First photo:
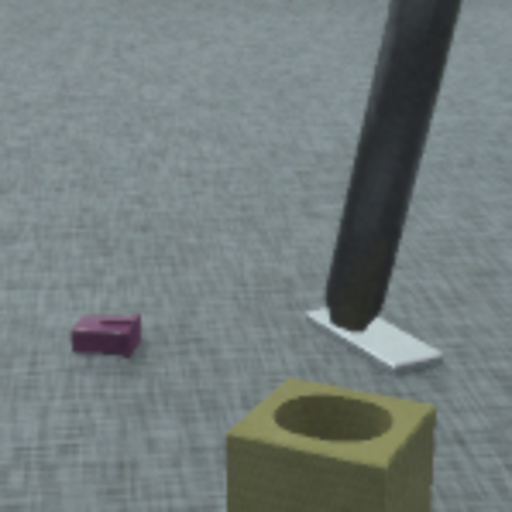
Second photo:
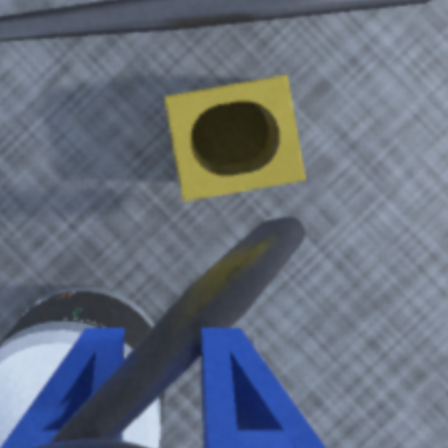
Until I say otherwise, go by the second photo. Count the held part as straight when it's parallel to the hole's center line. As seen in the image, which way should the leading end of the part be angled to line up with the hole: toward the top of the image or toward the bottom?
bottom

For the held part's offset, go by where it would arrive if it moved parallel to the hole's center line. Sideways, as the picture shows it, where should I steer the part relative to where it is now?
Further left

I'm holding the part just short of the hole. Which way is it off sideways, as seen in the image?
Right.

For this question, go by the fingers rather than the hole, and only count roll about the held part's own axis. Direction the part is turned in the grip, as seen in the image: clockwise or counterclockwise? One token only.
counterclockwise

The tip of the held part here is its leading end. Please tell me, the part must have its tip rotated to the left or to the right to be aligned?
To the left.

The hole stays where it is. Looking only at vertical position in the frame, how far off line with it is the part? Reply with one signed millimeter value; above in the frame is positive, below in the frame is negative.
-16.4 mm

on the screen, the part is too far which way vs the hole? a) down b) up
a

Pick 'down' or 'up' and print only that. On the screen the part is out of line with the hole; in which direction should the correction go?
up
